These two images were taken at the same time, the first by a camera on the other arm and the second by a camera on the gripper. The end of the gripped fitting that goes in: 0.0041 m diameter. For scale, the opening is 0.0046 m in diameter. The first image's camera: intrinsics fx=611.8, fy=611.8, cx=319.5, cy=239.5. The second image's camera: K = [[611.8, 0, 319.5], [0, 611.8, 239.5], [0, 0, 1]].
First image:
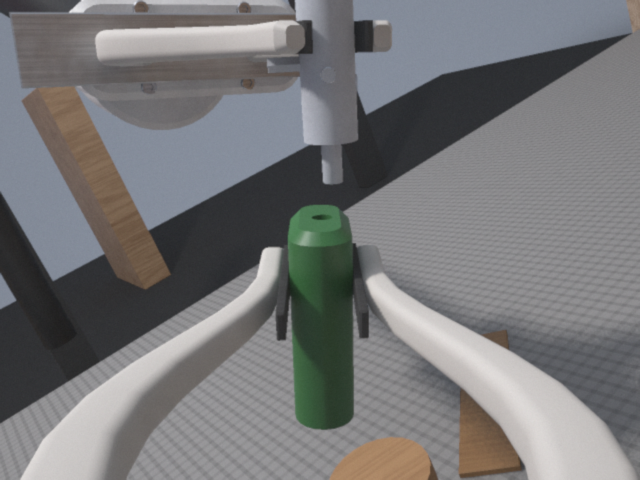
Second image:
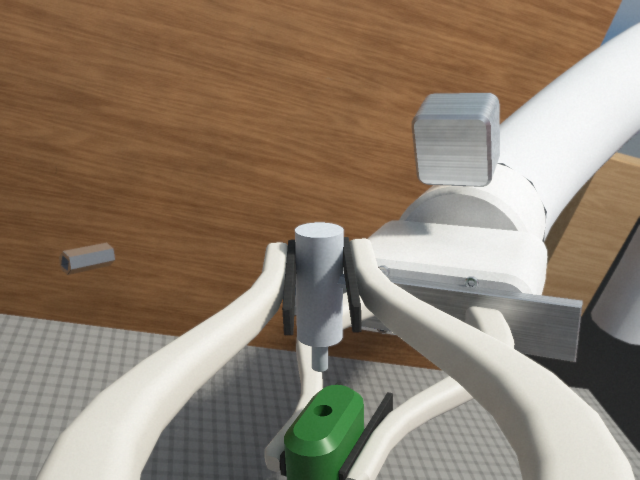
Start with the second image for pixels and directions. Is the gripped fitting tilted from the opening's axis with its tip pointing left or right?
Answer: left

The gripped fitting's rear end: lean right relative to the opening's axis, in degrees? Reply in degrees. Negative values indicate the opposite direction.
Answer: 2

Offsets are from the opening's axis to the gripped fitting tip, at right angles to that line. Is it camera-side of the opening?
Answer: No.

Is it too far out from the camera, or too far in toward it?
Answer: Too far out from the camera, 5.2 mm.

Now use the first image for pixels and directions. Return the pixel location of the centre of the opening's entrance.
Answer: (322, 217)

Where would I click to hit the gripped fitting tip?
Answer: (333, 182)

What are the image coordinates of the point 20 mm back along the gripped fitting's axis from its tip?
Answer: (328, 83)

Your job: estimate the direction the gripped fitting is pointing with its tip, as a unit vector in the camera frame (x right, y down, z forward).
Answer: [0.05, 0.95, 0.32]

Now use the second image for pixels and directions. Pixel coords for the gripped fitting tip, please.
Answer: (319, 367)

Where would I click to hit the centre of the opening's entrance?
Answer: (322, 410)

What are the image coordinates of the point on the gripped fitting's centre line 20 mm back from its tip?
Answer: (319, 292)

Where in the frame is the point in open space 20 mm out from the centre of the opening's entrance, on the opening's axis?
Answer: (319, 337)

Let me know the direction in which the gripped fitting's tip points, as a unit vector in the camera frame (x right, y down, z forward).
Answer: [0.00, 0.94, 0.33]

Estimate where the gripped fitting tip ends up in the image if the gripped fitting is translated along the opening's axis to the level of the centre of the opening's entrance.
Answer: (321, 398)

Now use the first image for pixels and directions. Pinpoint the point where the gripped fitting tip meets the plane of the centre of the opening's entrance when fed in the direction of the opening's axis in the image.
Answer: (333, 222)
